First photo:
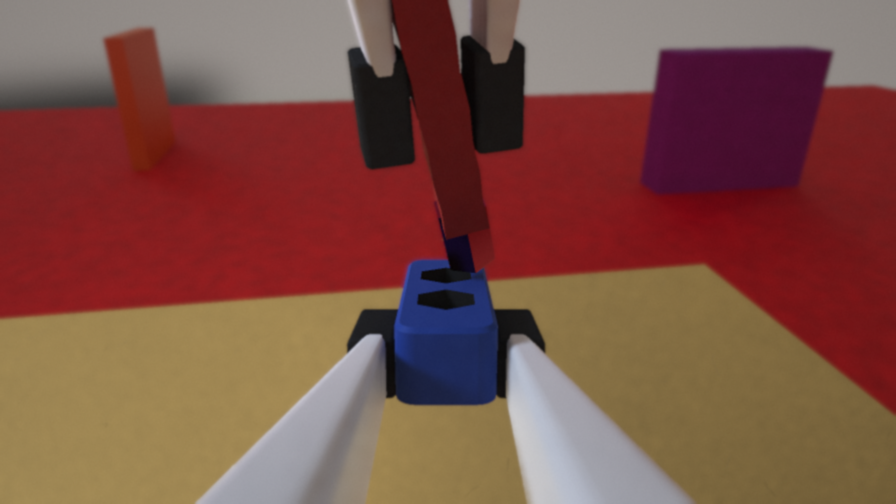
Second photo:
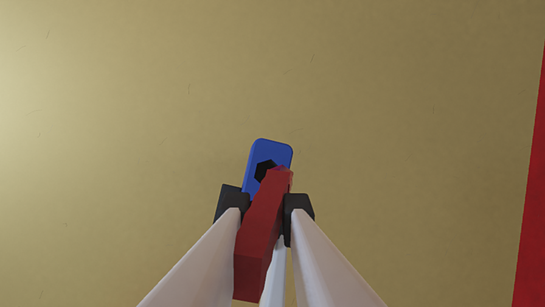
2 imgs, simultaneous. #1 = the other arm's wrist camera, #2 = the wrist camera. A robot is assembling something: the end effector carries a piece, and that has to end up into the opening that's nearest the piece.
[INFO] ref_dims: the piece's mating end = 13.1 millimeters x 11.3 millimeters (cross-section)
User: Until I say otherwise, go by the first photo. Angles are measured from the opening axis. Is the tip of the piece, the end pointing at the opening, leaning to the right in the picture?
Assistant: Yes
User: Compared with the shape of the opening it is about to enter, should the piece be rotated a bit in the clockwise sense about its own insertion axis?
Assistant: Yes
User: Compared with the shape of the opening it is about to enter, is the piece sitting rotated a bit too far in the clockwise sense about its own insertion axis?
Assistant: No
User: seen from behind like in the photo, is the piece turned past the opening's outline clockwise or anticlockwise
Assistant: anticlockwise
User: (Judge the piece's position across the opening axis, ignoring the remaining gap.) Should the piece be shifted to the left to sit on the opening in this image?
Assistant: Yes
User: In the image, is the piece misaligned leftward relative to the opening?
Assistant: No
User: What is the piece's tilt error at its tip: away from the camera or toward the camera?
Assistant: The tip is off by 27° away from the camera.
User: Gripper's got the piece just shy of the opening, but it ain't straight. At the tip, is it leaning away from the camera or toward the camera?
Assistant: Away
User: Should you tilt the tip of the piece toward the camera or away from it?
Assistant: toward
